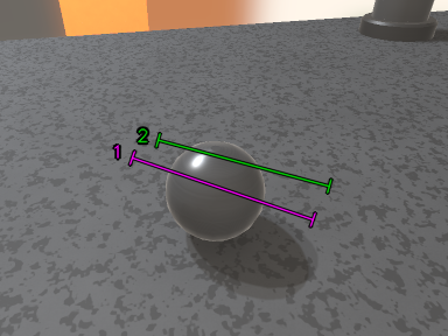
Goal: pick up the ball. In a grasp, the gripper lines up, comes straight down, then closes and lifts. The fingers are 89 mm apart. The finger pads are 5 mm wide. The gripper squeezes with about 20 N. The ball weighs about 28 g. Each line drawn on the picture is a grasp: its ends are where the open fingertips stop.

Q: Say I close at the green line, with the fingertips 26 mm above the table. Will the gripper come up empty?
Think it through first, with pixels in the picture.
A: Open fingertips: [158, 140] and [329, 186]
Way in: clear.
The fingers overlap it by 9 mm from their tips.
They only catch its edge, so the first finger pushes it aside.
Answer: Yes
